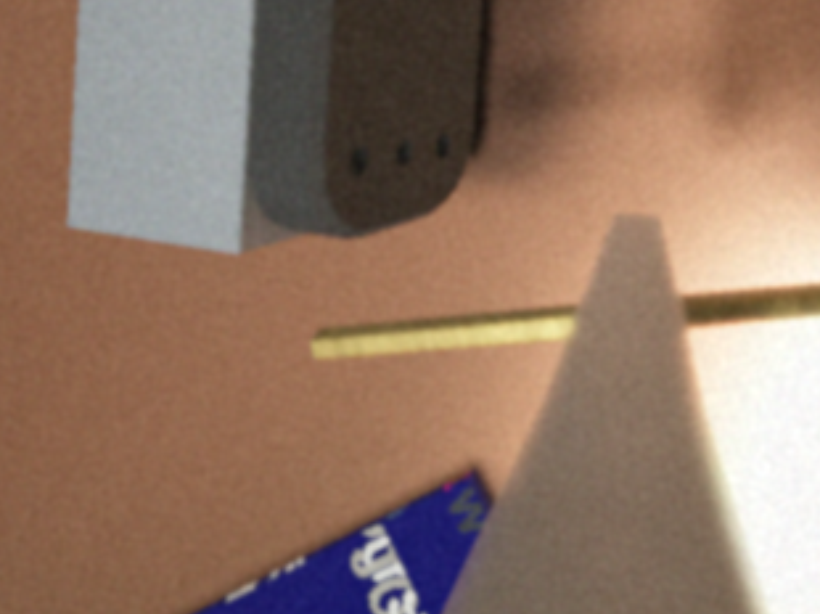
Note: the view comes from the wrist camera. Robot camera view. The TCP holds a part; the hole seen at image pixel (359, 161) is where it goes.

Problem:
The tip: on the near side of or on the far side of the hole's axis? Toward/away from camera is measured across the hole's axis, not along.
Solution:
Near side
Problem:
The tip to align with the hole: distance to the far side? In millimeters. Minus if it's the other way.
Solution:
5.7
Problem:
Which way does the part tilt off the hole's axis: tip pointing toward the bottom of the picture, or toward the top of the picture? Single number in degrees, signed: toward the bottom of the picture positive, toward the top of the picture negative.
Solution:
13
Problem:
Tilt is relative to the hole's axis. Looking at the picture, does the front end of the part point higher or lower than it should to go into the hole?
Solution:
lower
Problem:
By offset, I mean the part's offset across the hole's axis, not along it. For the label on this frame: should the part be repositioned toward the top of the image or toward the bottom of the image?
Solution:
Top
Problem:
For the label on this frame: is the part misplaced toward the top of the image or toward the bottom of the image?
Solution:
Bottom
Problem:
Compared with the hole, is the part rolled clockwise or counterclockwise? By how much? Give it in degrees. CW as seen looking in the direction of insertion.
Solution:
Can't tell exactly from this view: somewhere between 13° clockwise and 23° counterclockwise. A closer look or another angle would help.
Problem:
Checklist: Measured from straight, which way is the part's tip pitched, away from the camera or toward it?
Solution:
The tip is pitched 4° away from the camera.
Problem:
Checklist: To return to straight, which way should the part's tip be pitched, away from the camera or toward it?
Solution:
The tip should be pitched 4° toward the camera.
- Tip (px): [320, 343]
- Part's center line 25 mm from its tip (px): [533, 325]
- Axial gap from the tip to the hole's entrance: 4.7 mm
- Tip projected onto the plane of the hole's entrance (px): [283, 336]
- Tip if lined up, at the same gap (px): [393, 165]
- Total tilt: 13°
